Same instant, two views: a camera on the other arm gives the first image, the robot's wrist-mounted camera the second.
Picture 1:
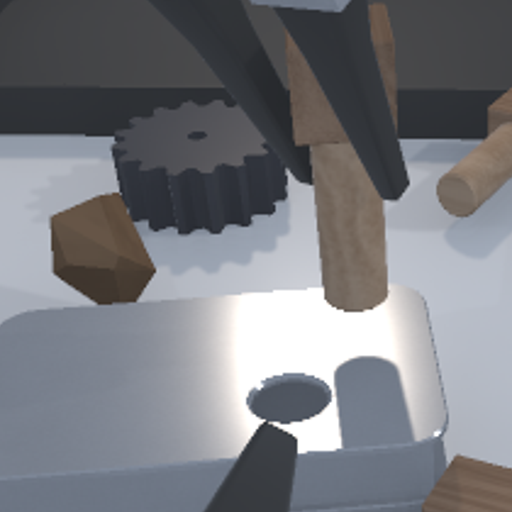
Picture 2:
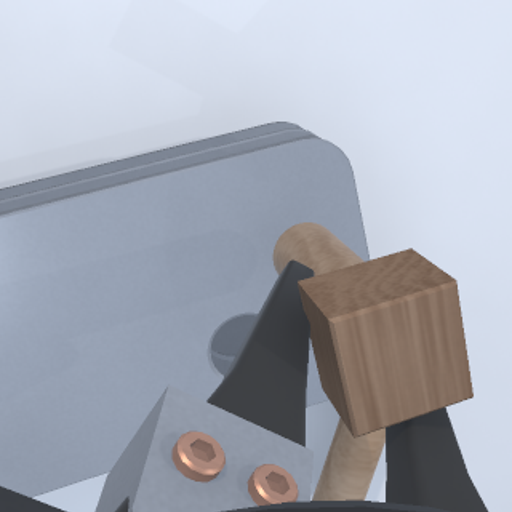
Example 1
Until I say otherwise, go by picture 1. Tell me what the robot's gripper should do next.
Move the grasped pin 14.3 mm to the left and 18.9 mm toward the viewer. Then guide it straight in.
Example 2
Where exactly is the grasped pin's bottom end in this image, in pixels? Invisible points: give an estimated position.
[356, 296]
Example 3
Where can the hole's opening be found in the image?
[289, 397]
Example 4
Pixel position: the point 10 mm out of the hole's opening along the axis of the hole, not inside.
[284, 352]
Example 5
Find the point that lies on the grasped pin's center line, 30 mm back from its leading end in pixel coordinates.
[345, 149]
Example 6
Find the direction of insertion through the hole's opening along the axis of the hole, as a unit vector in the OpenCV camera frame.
[0.02, 0.74, 0.68]
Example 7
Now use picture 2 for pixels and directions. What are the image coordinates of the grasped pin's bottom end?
[305, 254]
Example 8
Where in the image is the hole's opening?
[247, 350]
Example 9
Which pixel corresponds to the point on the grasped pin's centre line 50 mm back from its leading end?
[401, 356]
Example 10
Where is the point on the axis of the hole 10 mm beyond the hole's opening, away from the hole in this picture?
[257, 370]
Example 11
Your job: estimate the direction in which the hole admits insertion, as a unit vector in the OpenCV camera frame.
[-0.31, -0.33, 0.89]
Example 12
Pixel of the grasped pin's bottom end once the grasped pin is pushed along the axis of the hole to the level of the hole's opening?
[294, 242]
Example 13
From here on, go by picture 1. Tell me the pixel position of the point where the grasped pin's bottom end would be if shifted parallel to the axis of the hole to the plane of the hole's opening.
[358, 334]
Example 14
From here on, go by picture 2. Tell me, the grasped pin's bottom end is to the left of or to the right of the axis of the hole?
right
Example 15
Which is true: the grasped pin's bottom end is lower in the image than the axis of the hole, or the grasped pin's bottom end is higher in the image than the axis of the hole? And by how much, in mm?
higher, 21.4 mm
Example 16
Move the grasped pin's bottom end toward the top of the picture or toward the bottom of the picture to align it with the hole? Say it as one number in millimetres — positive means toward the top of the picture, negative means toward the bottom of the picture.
-21.4
